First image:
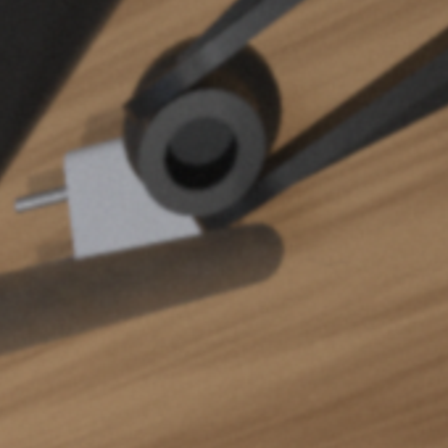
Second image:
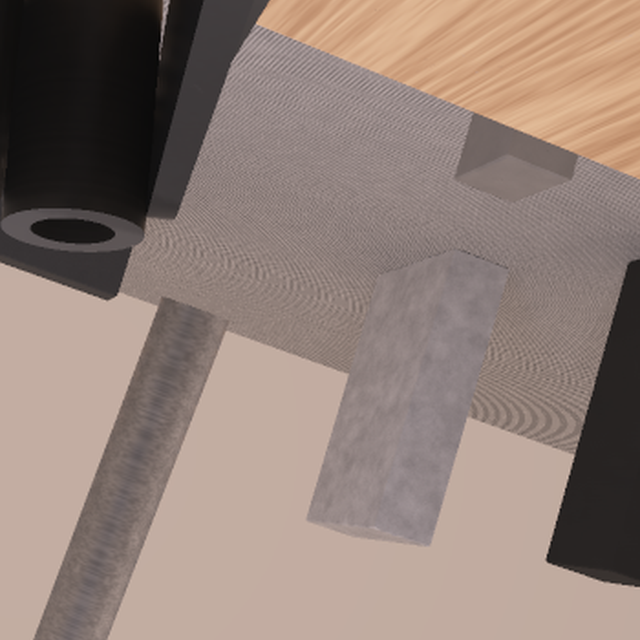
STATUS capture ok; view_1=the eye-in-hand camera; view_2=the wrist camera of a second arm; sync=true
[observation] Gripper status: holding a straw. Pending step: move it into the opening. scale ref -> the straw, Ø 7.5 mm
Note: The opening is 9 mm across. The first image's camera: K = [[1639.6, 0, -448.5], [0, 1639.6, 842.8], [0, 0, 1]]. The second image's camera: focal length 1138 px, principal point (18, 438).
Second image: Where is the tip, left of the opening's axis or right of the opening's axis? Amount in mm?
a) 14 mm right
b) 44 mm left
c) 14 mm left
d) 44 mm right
a
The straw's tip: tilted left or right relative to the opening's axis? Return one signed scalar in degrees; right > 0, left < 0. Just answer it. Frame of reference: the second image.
16
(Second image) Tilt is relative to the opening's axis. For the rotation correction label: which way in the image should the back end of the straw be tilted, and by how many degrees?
Right, 16°
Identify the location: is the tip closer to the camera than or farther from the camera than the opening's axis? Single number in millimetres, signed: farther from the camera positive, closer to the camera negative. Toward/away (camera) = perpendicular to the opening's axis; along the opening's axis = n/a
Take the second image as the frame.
1
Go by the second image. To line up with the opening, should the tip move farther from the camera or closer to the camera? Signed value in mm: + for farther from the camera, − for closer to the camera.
-1
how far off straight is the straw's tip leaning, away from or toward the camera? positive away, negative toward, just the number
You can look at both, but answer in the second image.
-12°
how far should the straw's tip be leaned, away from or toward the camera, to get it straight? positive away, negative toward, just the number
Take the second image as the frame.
+12°
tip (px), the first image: (253, 253)
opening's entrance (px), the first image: (200, 154)
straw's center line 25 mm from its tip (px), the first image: (184, 270)
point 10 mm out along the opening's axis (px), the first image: (200, 163)
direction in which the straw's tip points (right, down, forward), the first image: [0.63, -0.33, 0.71]
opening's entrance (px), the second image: (72, 231)
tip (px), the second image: (195, 308)
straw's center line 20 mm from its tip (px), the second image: (128, 485)
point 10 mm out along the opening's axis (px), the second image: (64, 324)
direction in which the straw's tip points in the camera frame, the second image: [0.34, -0.93, -0.13]
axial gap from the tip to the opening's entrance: 7 mm
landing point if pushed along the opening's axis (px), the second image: (200, 243)
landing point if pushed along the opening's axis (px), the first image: (252, 245)
